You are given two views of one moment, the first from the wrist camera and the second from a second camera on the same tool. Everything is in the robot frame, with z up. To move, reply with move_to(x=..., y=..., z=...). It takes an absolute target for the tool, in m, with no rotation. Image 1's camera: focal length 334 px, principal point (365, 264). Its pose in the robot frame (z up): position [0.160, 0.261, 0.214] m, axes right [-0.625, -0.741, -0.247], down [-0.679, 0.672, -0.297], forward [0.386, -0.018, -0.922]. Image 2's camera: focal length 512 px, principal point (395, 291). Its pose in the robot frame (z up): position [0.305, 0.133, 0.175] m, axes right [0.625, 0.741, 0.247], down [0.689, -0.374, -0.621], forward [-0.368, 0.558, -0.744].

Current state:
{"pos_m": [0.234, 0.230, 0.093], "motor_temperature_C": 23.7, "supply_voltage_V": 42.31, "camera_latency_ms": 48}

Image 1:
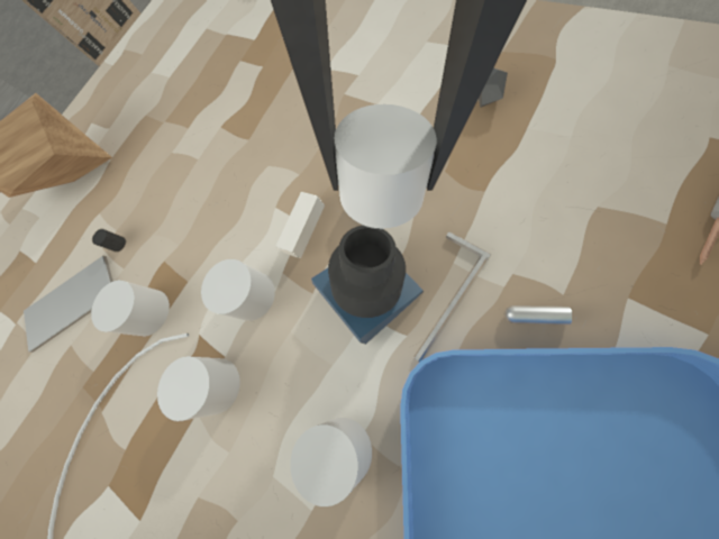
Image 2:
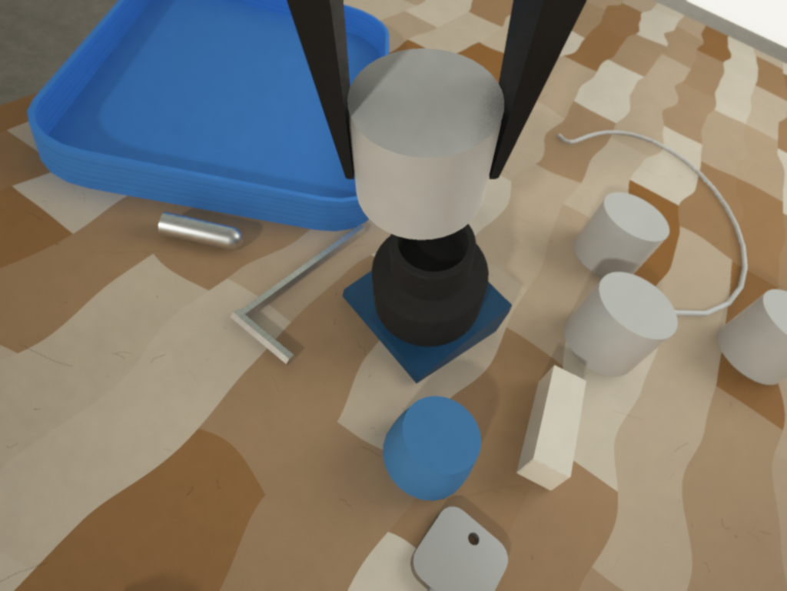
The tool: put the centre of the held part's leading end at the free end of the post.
move_to(x=0.234, y=0.249, z=0.062)

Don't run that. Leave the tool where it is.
move_to(x=0.234, y=0.230, z=0.093)
